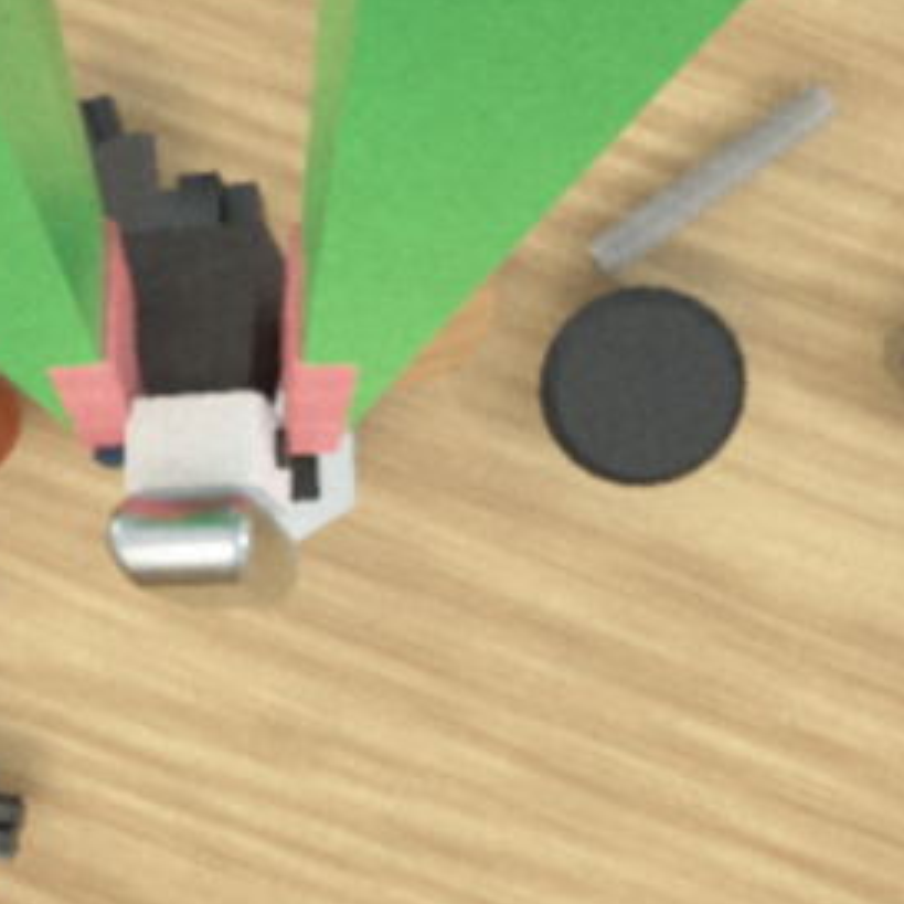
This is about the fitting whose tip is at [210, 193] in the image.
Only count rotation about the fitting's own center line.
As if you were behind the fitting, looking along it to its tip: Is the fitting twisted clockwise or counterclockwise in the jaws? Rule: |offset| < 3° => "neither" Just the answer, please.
counterclockwise
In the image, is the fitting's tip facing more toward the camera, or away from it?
away
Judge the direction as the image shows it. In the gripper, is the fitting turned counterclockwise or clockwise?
counterclockwise
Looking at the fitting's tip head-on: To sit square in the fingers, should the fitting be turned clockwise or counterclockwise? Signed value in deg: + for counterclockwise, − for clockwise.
12
